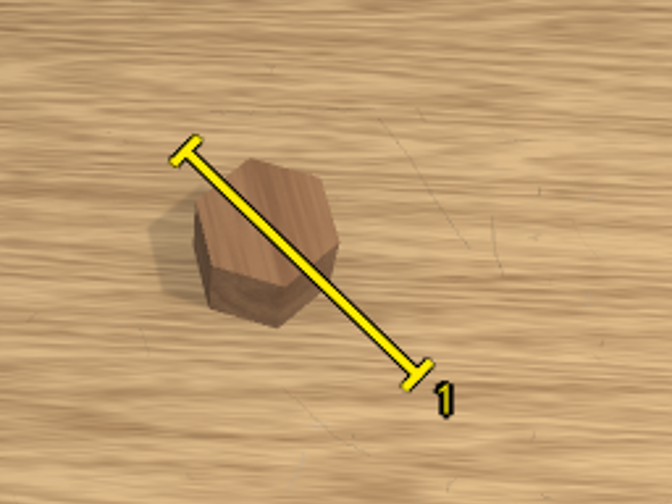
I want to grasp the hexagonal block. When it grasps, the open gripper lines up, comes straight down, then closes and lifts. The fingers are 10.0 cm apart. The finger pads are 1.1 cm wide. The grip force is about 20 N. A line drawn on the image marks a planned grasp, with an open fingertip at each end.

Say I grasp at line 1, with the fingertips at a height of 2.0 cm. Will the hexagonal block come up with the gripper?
Yes.
